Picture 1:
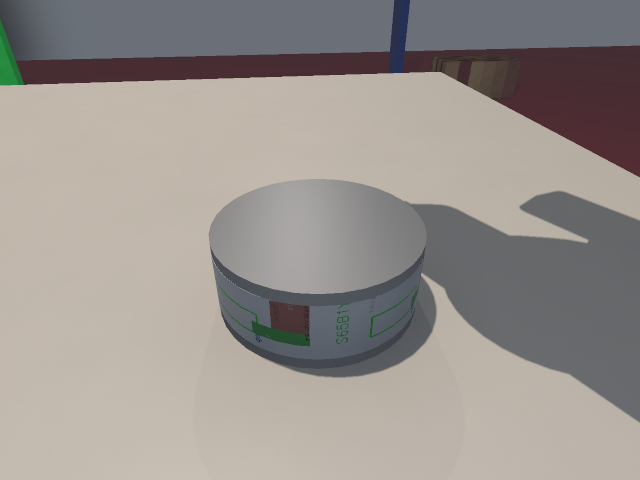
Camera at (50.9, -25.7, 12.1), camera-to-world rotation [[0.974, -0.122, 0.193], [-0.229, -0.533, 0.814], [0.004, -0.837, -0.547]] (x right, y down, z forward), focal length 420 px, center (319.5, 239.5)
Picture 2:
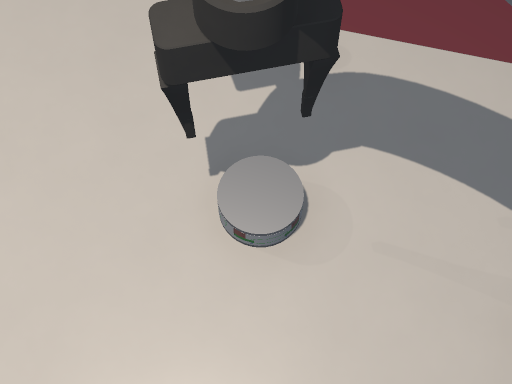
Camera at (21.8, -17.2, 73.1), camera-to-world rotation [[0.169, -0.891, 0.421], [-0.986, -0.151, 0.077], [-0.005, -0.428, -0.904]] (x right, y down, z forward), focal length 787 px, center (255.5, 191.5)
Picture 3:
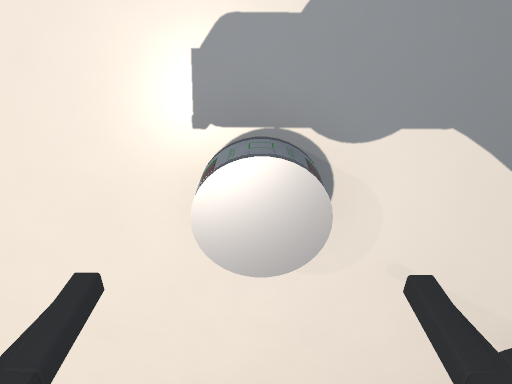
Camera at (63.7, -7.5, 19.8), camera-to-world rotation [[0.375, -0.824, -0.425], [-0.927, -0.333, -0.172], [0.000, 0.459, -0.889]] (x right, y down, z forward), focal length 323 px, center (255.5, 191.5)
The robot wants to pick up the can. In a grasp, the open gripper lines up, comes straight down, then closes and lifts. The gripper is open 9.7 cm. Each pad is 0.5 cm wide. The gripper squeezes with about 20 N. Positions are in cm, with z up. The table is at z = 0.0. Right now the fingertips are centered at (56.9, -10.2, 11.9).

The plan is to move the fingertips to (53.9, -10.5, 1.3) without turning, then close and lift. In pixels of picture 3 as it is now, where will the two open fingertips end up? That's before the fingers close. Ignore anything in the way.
(167, 199) and (315, 201)

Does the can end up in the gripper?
No.
